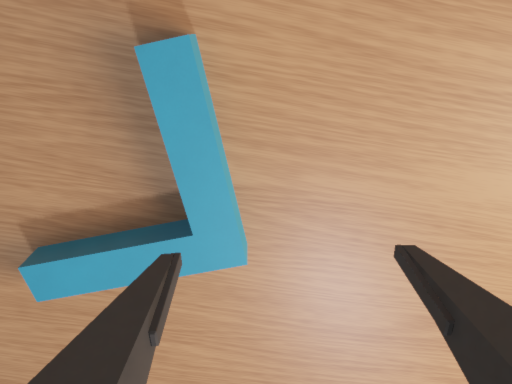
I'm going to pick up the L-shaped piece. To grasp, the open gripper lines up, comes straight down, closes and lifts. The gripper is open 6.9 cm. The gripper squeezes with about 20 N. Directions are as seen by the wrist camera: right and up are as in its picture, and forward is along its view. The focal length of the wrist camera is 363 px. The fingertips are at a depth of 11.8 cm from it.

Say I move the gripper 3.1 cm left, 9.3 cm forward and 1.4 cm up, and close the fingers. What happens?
It's held firmly, and lifts cleanly.
